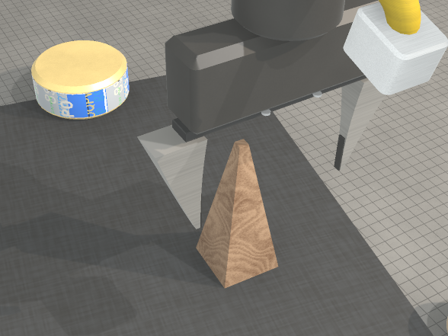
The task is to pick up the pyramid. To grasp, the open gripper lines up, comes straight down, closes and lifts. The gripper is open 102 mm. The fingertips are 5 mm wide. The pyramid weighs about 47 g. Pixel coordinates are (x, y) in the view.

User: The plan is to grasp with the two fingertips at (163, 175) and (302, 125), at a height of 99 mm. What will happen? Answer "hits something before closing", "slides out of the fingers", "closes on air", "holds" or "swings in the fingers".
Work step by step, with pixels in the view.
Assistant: Way in: clear.
The fingers overlap it by 5 mm from their tips.
Width at the pads: 8 mm
Once gripped, the pads press on it about 10° from head-on.
Weight: about 47 g
Center of mass: (238, 227), 2 mm horizontally from the middle of where it's gripped
The pads can hold that.
Answer: holds
